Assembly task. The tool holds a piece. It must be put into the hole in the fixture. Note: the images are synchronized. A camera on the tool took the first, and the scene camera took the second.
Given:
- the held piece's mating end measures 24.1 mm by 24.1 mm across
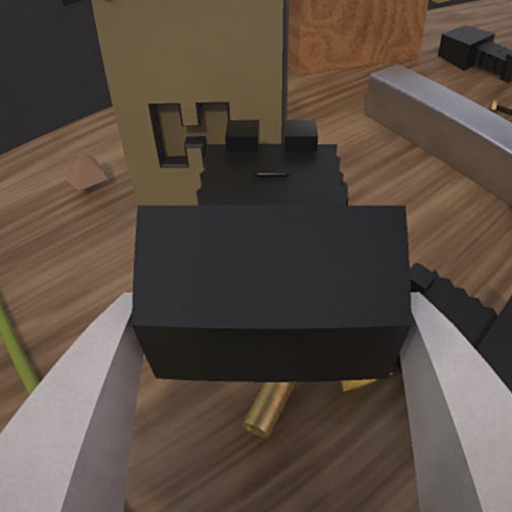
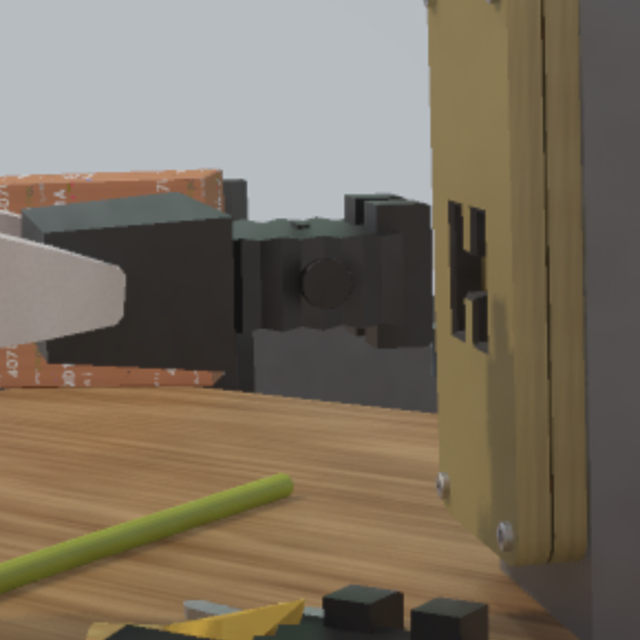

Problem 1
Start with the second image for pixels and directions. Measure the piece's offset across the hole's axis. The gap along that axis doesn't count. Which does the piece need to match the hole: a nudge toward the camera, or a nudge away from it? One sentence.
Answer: It needs a nudge away from the camera.
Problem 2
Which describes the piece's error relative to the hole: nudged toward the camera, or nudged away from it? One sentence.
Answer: It's nudged toward the camera.
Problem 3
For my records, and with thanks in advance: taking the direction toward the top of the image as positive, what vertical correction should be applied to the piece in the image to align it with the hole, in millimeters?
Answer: -2 mm
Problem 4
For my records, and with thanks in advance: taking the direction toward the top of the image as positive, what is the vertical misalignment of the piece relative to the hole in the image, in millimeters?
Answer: +2 mm
